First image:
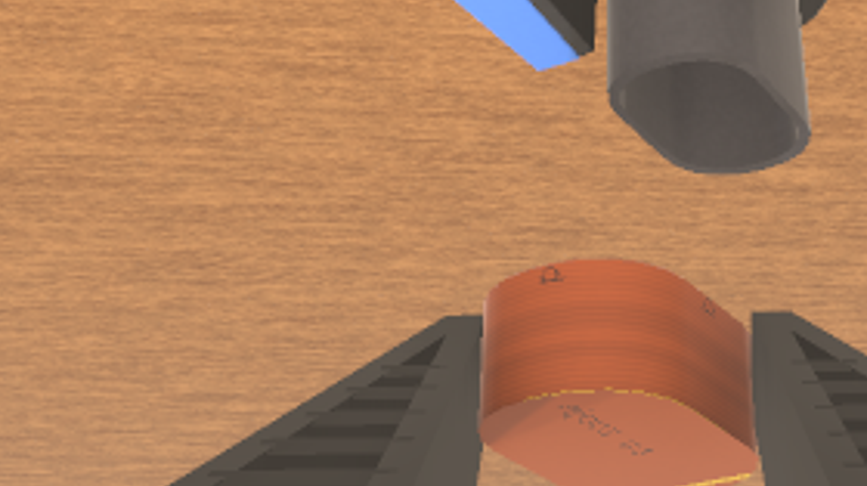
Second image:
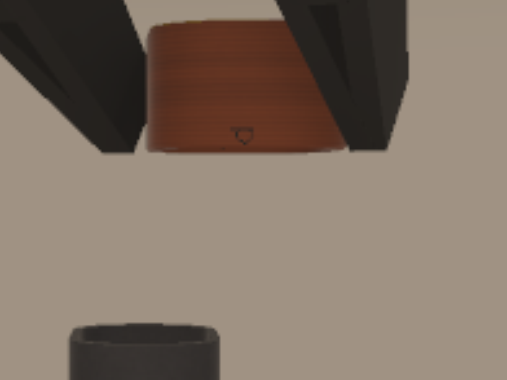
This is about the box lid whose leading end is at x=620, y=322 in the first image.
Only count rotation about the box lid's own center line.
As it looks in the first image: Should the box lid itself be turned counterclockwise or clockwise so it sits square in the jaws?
Clockwise

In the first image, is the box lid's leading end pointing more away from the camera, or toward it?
Away
